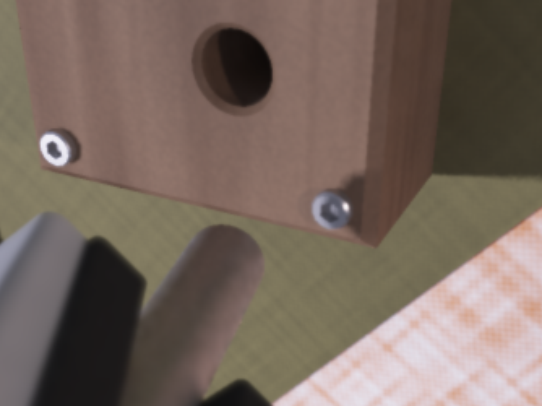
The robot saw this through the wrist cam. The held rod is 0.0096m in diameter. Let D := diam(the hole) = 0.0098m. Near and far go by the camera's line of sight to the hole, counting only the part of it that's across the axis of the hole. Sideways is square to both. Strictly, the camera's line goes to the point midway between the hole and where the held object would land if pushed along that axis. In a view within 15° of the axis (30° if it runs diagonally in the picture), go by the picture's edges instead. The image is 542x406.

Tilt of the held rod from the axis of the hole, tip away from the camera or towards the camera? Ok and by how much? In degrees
14.7° away
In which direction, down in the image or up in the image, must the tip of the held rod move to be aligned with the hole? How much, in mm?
16.4 mm up
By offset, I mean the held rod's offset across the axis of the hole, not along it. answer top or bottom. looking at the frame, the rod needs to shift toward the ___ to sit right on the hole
top
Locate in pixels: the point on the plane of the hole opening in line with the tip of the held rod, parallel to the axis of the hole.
[277, 207]
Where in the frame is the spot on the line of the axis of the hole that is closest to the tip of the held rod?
[175, 111]
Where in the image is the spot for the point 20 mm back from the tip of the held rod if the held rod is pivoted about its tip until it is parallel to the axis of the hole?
[140, 347]
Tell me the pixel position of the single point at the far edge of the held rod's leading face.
[208, 274]
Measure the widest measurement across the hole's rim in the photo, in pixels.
83
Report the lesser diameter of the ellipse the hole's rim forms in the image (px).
67
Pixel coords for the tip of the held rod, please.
[228, 257]
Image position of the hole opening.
[233, 70]
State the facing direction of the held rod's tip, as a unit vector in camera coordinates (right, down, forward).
[0.19, -0.48, 0.86]
